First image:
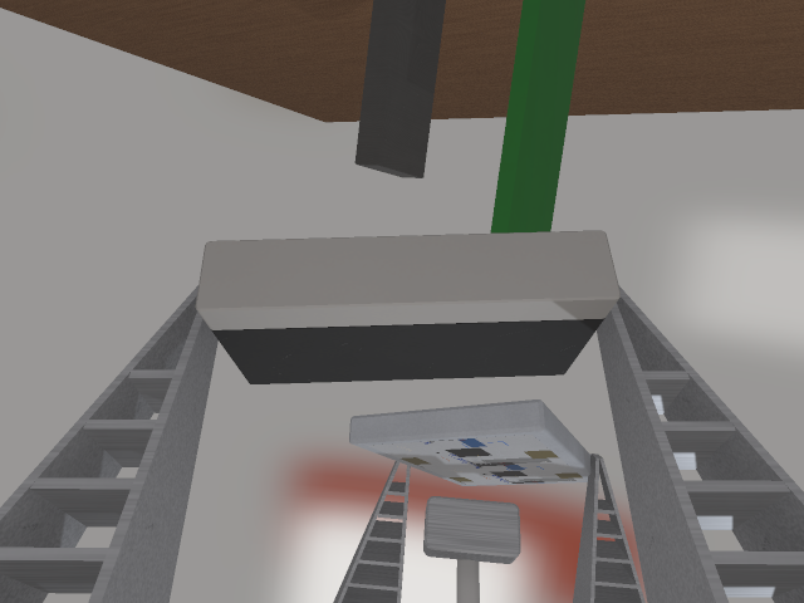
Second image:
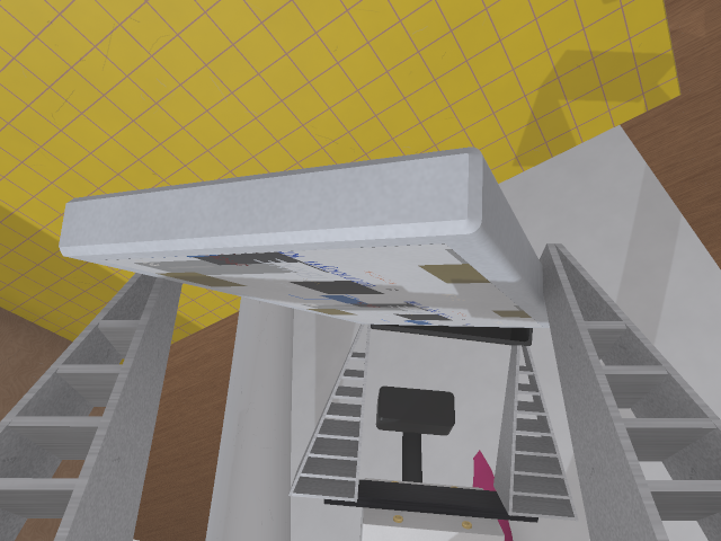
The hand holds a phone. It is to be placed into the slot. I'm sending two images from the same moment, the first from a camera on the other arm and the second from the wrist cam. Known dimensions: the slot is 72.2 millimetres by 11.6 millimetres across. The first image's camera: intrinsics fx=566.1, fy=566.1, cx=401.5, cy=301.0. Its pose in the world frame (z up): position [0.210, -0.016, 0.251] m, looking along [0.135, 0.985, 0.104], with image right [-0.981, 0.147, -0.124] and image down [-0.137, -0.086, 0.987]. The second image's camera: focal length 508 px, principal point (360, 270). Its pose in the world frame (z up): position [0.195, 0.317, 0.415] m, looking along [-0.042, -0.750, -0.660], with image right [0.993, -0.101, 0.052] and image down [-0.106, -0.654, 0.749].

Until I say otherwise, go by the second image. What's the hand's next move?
Tilt the phone's rear end 25 degrees right and 4 degrees down in the image, pivoting on its tip. Roll it 4 degrees clockwise, as seen from its rear end. Shift the phone 11.0 mm right and 0.8 mm down in the image. Then guide it straight in.

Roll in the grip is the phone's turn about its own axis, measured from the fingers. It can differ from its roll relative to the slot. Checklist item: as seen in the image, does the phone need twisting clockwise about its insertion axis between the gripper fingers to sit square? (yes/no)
No

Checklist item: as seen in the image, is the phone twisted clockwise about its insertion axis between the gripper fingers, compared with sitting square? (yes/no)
Yes
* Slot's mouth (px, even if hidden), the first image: (406, 351)
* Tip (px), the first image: (438, 422)
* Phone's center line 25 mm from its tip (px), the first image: (463, 436)
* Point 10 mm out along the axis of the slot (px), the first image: (406, 366)
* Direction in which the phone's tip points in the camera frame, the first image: [-0.43, -0.39, -0.81]
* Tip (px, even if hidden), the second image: (452, 311)
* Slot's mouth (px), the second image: (452, 320)
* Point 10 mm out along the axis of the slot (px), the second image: (456, 320)
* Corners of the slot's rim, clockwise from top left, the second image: (377, 299), (530, 317), (528, 342), (375, 324)
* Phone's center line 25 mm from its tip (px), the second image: (431, 302)
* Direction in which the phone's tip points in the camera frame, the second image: [0.42, 0.19, 0.89]
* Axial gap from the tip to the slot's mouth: 61.7 mm
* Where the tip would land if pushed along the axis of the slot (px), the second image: (429, 319)
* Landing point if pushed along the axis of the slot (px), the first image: (452, 351)
